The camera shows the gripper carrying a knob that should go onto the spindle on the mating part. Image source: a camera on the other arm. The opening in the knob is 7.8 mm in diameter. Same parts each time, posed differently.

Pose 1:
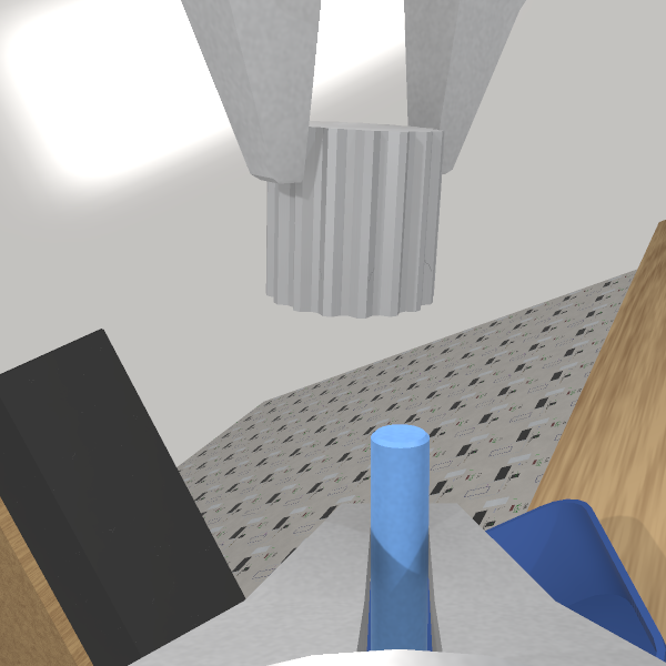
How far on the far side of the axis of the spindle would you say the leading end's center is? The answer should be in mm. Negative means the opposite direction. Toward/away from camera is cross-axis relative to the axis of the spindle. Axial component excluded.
7
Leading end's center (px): (350, 292)

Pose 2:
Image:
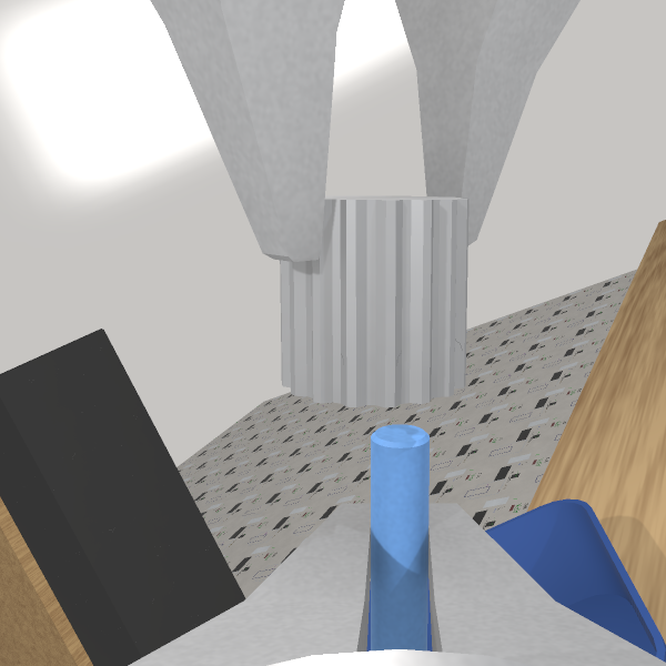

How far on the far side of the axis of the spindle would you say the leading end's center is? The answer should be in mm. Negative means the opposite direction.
-3
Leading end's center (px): (374, 378)

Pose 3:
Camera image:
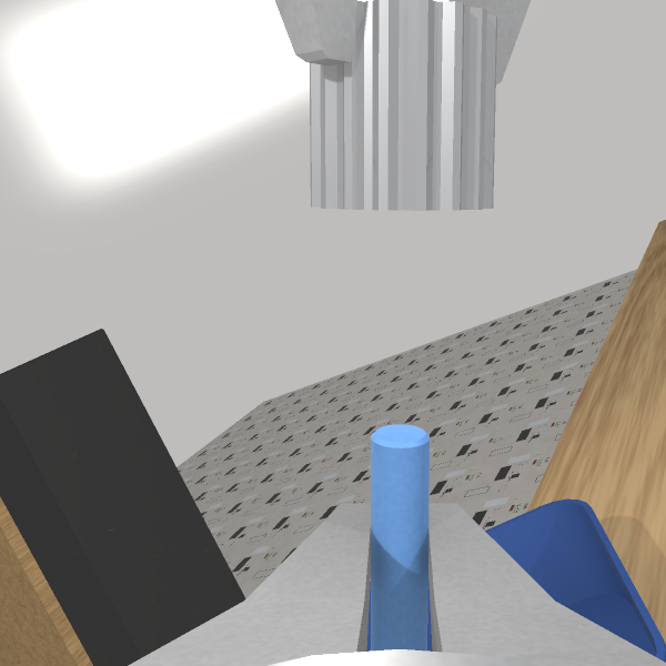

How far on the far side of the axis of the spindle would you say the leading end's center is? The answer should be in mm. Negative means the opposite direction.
0
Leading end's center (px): (401, 206)

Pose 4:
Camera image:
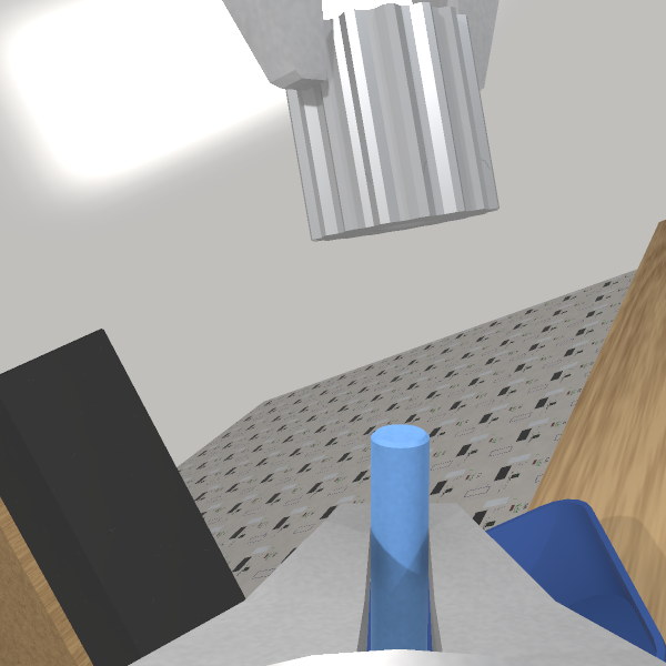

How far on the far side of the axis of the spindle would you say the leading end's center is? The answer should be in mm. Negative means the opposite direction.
-4
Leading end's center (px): (405, 225)

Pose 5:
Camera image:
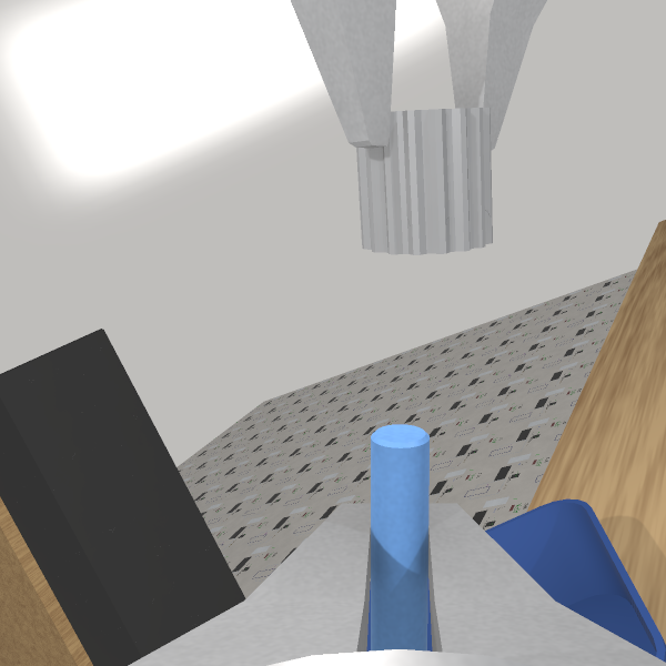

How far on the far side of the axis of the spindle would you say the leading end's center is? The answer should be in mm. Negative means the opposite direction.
33
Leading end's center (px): (427, 242)

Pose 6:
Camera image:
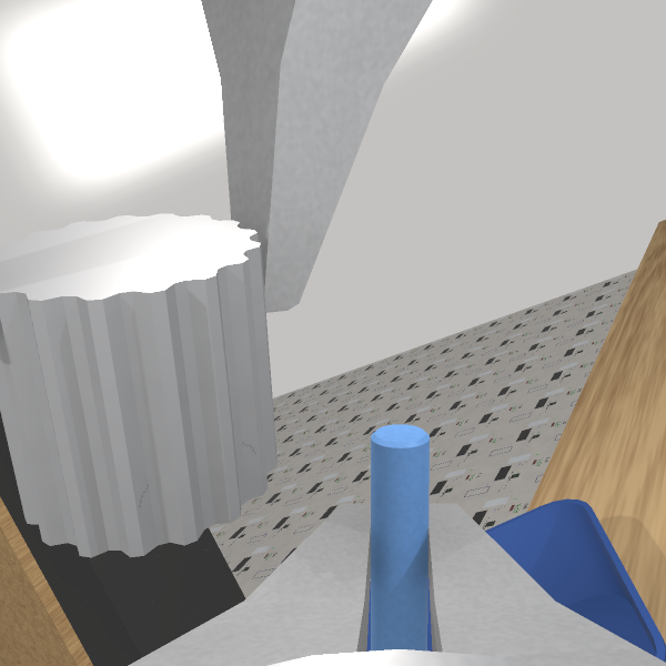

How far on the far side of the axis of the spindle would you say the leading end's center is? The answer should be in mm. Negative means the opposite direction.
-20
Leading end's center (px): (156, 471)

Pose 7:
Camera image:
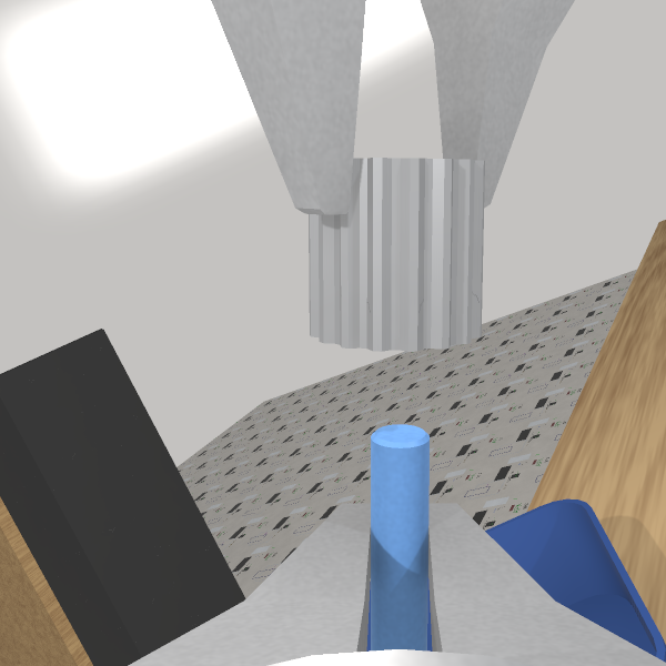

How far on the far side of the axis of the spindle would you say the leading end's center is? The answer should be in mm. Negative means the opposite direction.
3
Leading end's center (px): (395, 331)

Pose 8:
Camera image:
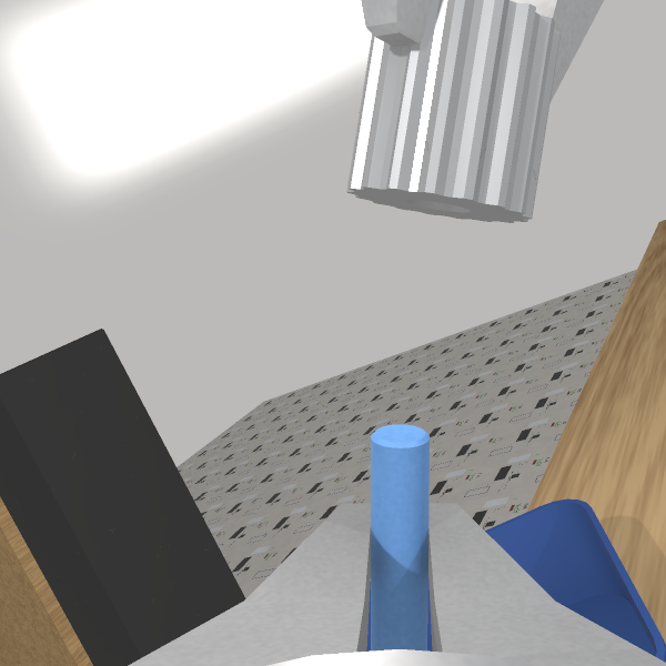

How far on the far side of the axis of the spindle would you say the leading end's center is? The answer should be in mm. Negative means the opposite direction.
-2
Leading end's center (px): (438, 206)
